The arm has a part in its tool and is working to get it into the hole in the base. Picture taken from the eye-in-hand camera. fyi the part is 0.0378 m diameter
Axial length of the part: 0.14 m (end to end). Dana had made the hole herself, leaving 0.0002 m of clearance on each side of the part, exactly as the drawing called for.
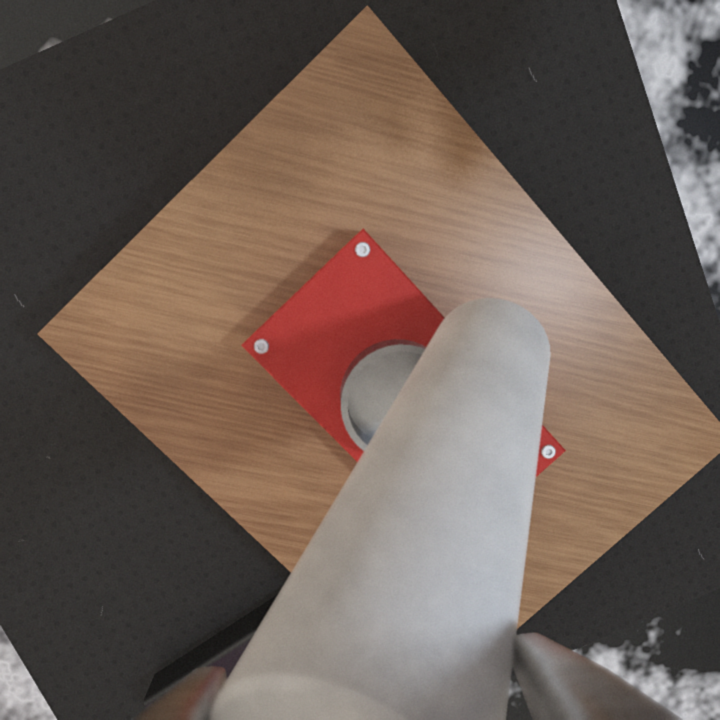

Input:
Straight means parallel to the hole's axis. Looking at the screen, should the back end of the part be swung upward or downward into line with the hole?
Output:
upward
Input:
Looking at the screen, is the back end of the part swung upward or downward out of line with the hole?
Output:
downward
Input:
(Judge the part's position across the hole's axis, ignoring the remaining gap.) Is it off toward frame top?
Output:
Yes
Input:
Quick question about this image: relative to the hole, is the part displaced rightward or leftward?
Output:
It's displaced rightward.
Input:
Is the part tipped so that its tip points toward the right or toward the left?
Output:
Its tip points toward the right.
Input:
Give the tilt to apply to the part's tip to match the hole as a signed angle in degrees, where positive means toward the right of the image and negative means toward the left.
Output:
-22°
